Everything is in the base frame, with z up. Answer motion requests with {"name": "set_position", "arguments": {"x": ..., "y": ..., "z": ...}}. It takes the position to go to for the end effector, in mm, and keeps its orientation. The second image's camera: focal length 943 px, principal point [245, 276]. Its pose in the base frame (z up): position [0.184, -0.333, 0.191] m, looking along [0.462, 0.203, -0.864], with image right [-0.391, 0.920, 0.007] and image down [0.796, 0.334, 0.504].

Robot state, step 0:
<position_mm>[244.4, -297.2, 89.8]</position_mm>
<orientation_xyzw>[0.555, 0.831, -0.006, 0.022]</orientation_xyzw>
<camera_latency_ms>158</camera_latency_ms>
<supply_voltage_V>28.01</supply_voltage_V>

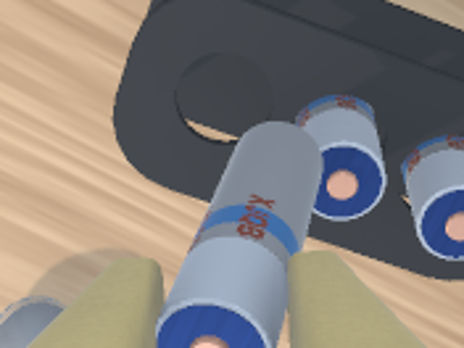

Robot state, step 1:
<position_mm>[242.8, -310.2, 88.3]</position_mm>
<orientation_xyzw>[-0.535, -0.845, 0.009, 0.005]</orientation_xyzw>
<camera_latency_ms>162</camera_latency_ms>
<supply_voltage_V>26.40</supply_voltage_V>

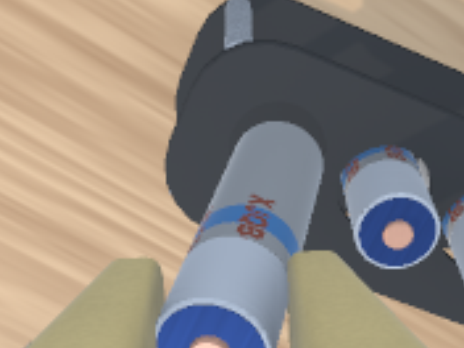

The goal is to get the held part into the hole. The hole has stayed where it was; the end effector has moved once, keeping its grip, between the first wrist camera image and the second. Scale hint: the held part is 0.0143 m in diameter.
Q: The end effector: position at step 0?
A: [244.4, -297.2, 89.8]
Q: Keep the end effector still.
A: {"name": "set_position", "arguments": {"x": 242.8, "y": -310.2, "z": 88.3}}
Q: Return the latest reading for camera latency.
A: 162 ms
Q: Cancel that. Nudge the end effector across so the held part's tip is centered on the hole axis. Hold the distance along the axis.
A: {"name": "set_position", "arguments": {"x": 247.1, "y": -307.8, "z": 88.3}}
